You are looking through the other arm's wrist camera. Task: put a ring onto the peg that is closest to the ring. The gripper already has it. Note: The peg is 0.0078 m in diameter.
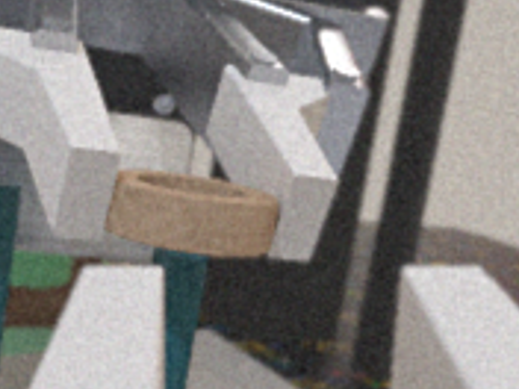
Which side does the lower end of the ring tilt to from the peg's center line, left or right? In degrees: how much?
0°
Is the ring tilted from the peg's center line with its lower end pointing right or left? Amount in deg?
0°
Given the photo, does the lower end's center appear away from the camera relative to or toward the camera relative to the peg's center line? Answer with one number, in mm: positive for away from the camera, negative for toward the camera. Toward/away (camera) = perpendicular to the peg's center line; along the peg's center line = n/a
-2
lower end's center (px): (184, 235)
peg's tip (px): (180, 253)
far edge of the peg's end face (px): (181, 248)
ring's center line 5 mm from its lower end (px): (189, 200)
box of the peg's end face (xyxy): [153, 246, 207, 260]
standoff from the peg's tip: 3 mm
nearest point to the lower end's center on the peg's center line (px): (184, 232)
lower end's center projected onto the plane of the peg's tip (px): (180, 256)
